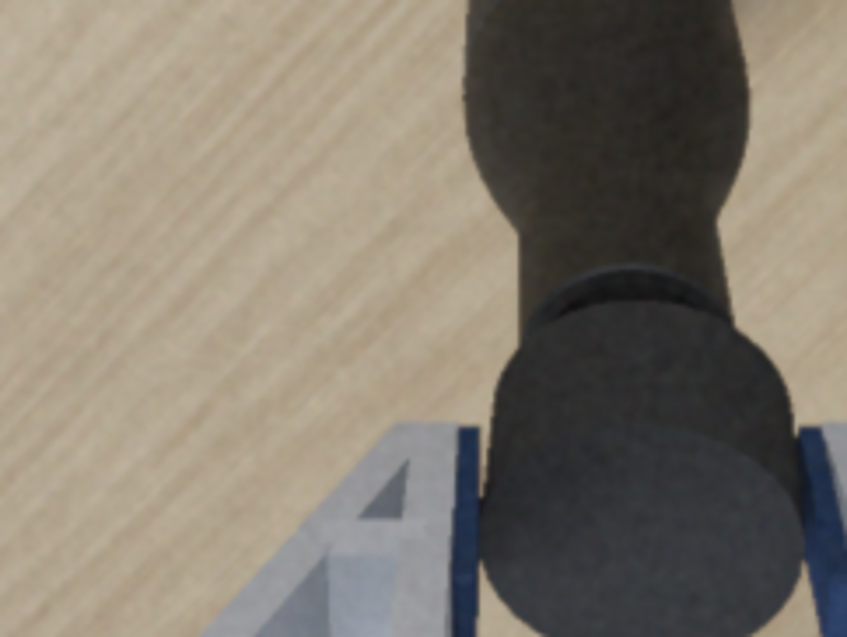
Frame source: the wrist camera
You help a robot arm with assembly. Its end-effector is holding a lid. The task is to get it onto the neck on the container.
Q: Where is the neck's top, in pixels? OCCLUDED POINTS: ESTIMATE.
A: (629, 360)

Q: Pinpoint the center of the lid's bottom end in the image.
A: (641, 416)

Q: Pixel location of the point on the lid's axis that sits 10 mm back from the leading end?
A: (640, 520)

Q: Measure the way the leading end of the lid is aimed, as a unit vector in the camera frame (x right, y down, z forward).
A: [0.07, -0.43, 0.90]

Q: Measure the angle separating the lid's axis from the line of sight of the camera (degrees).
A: 43 degrees

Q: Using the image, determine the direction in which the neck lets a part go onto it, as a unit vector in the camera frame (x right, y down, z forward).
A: [0.00, -0.35, 0.94]

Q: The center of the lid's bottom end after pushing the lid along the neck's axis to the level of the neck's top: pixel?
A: (637, 366)

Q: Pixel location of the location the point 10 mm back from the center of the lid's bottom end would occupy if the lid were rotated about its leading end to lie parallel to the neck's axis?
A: (650, 509)

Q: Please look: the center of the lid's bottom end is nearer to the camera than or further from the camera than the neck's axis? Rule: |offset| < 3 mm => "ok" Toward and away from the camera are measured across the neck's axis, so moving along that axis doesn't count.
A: ok

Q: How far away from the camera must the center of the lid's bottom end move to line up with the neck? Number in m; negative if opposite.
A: -0.0006

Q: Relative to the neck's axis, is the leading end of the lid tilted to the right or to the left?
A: Right

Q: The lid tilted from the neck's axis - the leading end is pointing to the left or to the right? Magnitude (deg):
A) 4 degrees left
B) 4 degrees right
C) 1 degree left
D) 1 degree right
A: B

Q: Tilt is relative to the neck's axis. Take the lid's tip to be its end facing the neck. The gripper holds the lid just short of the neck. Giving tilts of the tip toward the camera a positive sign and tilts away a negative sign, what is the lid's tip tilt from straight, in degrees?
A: +5°

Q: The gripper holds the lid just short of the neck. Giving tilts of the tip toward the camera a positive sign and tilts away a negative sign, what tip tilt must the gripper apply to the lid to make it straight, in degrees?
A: -5°
